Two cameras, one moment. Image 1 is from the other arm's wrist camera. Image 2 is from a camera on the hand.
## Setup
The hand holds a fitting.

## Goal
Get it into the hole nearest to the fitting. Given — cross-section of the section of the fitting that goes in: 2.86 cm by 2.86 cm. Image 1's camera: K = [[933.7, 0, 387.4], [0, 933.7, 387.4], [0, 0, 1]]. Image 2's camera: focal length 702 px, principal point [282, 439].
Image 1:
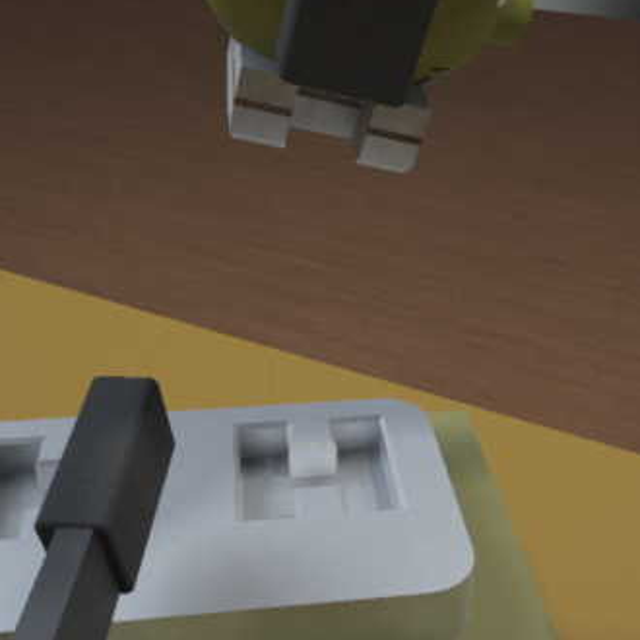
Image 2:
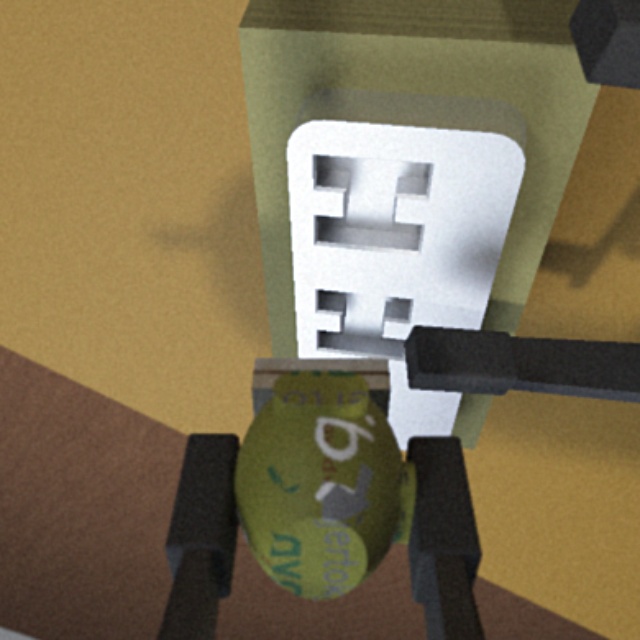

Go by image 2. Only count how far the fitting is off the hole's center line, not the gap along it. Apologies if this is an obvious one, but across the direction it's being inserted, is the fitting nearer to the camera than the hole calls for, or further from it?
nearer
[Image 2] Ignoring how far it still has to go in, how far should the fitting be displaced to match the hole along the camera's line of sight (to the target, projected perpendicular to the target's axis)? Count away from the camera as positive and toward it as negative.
+0.8 mm
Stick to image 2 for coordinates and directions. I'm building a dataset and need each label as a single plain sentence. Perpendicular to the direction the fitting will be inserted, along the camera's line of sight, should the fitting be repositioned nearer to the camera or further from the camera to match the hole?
It should be repositioned further from the camera.
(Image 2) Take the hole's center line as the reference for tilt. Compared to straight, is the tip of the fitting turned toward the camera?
No
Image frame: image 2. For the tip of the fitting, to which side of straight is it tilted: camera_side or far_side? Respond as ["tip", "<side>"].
["tip", "far_side"]
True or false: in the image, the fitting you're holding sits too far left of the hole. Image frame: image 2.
True
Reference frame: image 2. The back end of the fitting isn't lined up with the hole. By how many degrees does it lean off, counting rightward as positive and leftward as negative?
+7.3°
